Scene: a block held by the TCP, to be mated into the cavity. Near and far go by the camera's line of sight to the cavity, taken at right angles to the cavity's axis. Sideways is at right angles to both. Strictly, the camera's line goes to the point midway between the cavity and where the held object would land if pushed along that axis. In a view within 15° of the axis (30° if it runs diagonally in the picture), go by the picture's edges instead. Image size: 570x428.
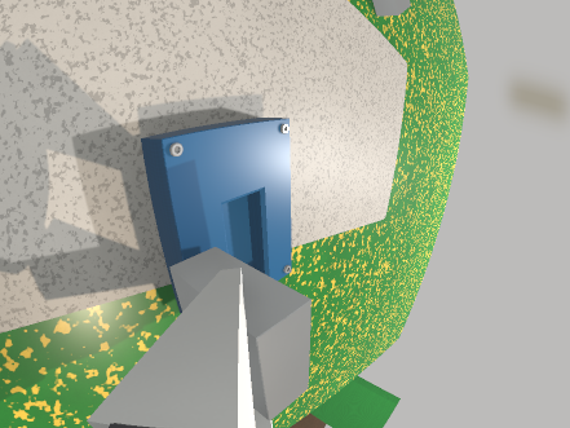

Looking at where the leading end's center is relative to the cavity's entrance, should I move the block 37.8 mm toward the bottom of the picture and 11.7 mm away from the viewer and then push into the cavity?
Not yet. That move goes the wrong way. Swing the block's back end 3.9° away from the viewer, pivoting on its leading end. Shift the block 37.8 mm toward the top of the picture and 11.7 mm away from the viewer. Then guide it straight in.
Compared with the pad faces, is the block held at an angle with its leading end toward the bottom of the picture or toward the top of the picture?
up
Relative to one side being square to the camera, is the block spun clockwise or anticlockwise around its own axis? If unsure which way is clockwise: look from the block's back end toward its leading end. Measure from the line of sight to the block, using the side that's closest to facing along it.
clockwise
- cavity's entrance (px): [248, 244]
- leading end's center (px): [203, 302]
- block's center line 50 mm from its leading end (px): [272, 357]
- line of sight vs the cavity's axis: 48.1°
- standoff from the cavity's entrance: 4.2 mm
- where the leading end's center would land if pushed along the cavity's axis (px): [198, 298]
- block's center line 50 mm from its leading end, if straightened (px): [278, 356]
